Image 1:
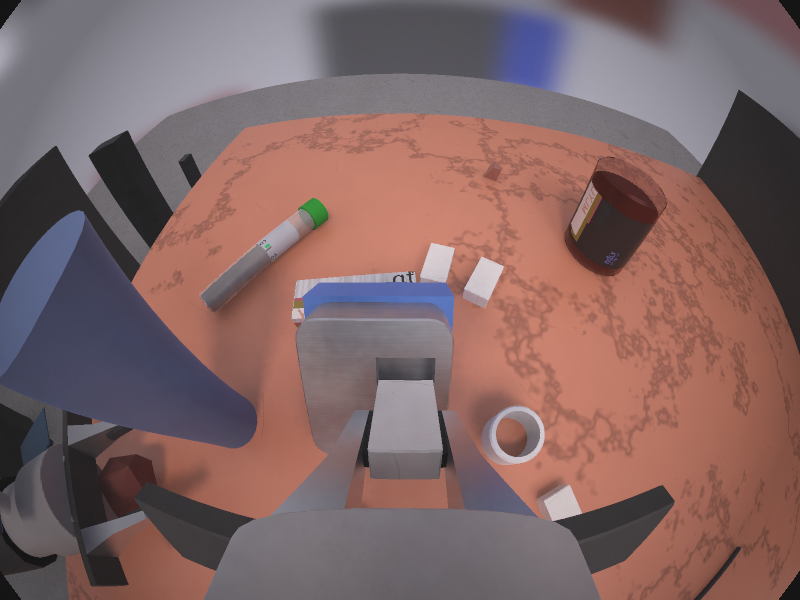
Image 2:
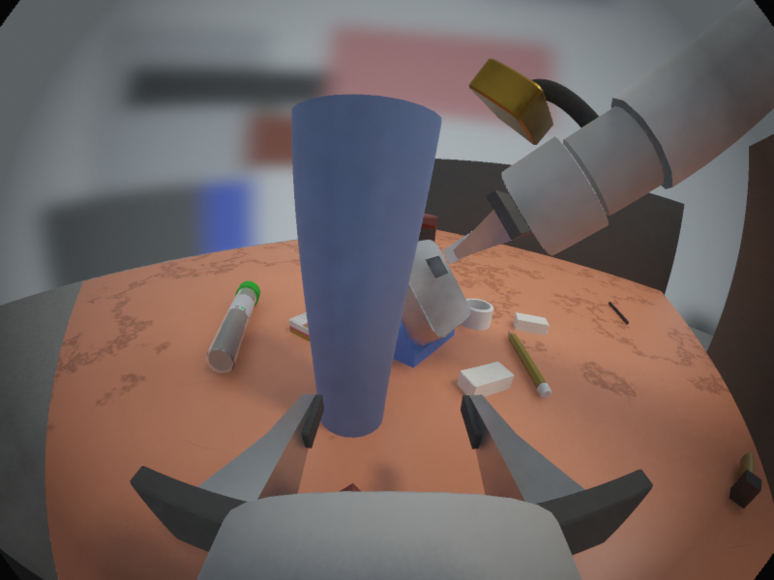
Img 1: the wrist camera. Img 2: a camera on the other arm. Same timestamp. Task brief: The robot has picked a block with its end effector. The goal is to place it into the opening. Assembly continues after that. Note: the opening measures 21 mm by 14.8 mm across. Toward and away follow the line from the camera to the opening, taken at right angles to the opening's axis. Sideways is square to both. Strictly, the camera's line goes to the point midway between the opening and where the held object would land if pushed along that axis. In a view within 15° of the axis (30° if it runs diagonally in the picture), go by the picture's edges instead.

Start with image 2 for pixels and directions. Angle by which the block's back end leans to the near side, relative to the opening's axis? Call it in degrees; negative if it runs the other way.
0
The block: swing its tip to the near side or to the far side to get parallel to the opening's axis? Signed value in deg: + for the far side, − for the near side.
0
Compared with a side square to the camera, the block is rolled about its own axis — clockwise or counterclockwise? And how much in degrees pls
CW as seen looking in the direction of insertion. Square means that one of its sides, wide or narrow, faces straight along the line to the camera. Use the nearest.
Clockwise, 6°
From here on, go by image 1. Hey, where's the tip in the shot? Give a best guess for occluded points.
[405, 393]
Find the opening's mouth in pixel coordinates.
[405, 376]
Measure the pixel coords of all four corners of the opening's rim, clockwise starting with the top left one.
[375, 357], [435, 357], [433, 392], [377, 392]
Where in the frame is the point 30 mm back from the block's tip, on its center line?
[405, 461]
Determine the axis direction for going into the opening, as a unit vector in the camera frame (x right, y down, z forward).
[0.02, -0.28, 0.96]
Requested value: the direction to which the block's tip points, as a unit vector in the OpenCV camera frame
[0.02, -0.27, 0.96]
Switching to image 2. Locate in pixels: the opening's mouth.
[437, 266]
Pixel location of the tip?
[450, 256]
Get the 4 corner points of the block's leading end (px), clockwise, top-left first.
[442, 251], [452, 248], [458, 260], [449, 263]
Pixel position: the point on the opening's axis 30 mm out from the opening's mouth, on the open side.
[470, 246]
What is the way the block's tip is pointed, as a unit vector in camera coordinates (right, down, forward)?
[-0.65, 0.40, 0.65]
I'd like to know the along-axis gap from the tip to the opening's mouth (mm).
13 mm
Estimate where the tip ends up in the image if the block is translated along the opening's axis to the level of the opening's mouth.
[436, 264]
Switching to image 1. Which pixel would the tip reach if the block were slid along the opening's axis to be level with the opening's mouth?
[405, 372]
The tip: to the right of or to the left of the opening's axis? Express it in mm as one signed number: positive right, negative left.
0
